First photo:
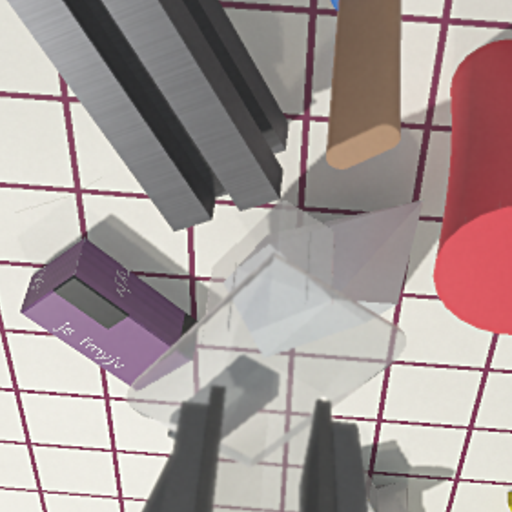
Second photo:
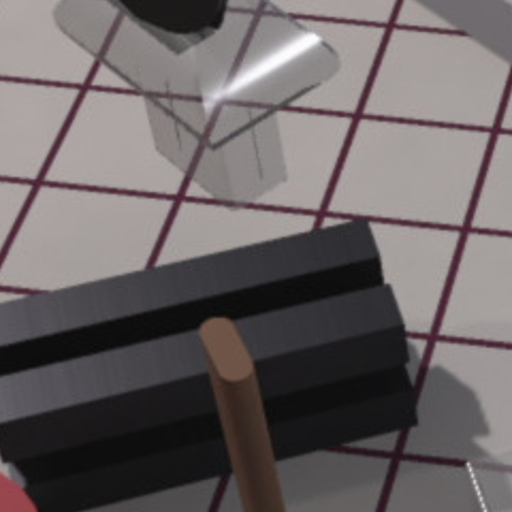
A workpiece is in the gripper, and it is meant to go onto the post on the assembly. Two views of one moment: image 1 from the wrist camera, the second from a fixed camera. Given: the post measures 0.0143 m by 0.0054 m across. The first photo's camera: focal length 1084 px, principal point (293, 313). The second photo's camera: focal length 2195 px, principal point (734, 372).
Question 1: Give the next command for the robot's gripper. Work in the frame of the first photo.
Roll the workpiece 19° clockwise, as seen from its back end. Shift the workpiece 14 mm to the right. Then guide it straight on.
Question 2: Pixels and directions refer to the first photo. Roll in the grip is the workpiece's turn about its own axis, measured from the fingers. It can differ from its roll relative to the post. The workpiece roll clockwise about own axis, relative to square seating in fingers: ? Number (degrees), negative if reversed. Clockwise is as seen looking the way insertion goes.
30
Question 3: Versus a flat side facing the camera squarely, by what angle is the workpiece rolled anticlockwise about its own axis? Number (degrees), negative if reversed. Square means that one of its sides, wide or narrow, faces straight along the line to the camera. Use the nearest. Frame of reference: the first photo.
-33
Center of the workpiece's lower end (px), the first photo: (272, 249)
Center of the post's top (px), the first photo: (362, 147)
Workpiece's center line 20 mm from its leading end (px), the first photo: (263, 342)
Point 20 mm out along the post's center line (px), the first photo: (359, 224)
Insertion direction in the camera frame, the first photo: [0.07, -0.73, 0.68]
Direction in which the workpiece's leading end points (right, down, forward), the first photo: [0.05, -0.72, 0.69]
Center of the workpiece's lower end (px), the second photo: (221, 164)
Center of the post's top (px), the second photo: (226, 348)
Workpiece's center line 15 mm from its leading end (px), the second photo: (206, 91)
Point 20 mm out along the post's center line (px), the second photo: (205, 259)
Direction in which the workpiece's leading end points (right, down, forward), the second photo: [-0.03, 0.64, 0.77]
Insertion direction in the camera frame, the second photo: [-0.02, 0.66, 0.75]
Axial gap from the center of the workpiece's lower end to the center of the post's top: 27 mm
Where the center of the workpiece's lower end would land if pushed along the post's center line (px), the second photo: (247, 286)
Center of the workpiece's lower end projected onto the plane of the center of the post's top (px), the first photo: (285, 143)
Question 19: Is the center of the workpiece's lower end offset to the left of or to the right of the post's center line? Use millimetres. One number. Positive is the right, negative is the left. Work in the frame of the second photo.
5
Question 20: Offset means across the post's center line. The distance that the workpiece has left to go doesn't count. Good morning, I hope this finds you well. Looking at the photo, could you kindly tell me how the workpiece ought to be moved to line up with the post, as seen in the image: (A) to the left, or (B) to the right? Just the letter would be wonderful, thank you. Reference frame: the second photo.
A
